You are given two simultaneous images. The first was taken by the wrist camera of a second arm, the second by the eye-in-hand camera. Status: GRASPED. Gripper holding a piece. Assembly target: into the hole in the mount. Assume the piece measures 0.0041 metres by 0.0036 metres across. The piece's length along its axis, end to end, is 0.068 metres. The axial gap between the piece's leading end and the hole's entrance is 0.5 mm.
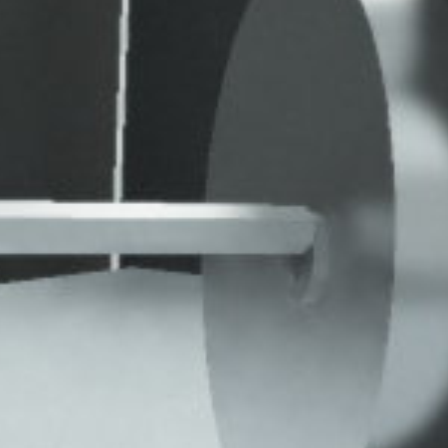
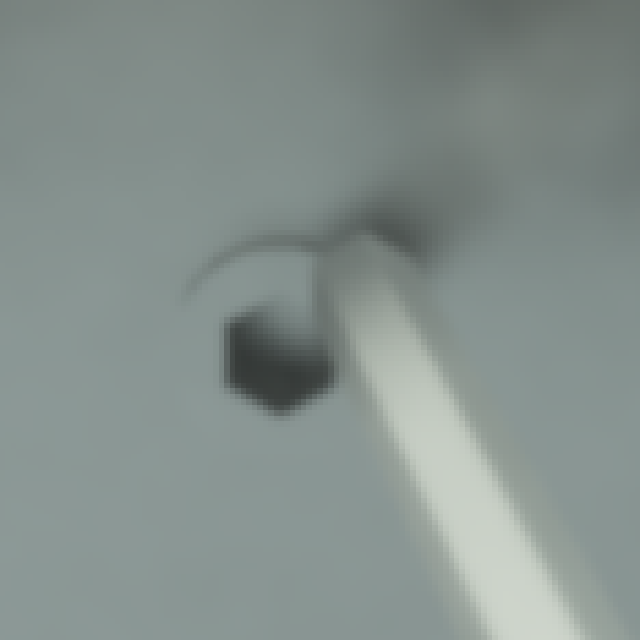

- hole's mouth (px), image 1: (298, 256)
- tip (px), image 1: (306, 229)
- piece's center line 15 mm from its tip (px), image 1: (149, 228)
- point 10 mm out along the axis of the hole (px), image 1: (190, 254)
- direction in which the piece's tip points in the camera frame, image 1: [0.88, -0.04, 0.47]
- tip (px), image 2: (361, 286)
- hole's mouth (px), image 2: (280, 355)
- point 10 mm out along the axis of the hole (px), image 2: (251, 433)
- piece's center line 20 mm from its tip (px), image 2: (443, 445)
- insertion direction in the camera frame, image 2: [0.00, -0.12, 0.99]
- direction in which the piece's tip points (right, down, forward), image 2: [-0.21, -0.13, 0.97]
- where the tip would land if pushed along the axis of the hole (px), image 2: (362, 282)
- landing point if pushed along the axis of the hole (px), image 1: (311, 229)

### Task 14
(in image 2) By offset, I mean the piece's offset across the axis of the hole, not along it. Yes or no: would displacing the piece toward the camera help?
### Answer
No

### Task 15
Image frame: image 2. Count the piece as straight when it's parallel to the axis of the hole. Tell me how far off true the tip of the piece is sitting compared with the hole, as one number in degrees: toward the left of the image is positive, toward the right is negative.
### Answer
11°
